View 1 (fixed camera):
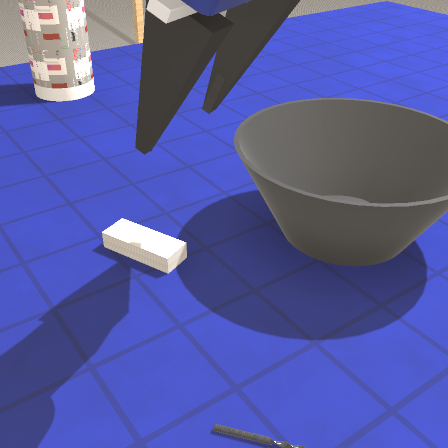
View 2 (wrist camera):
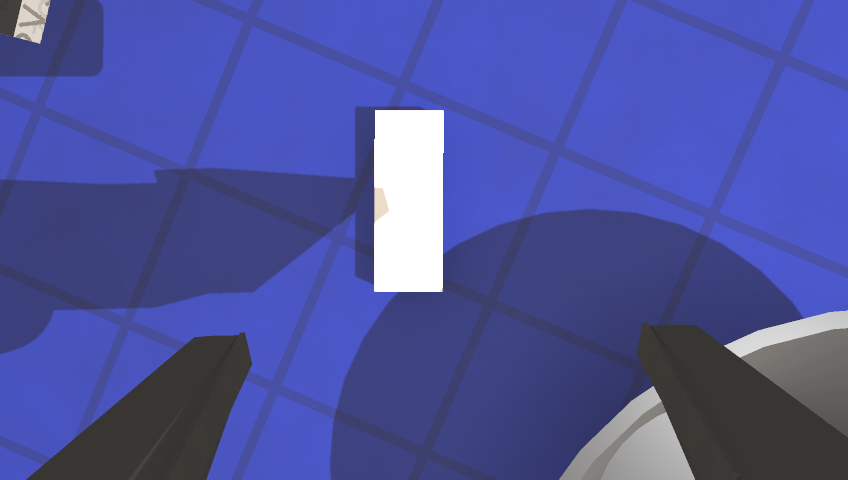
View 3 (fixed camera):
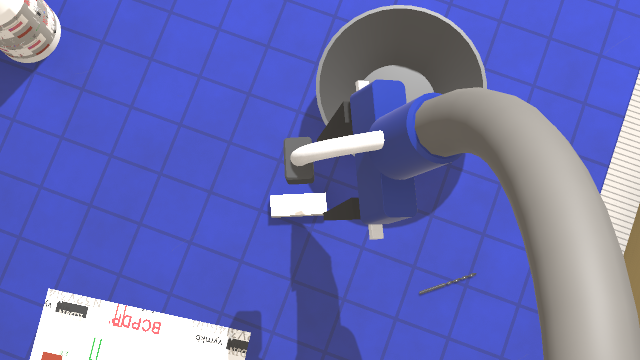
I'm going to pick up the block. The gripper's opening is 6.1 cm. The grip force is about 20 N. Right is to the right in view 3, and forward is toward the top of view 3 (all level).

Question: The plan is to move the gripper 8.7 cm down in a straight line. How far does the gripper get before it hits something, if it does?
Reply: About 4.5 cm
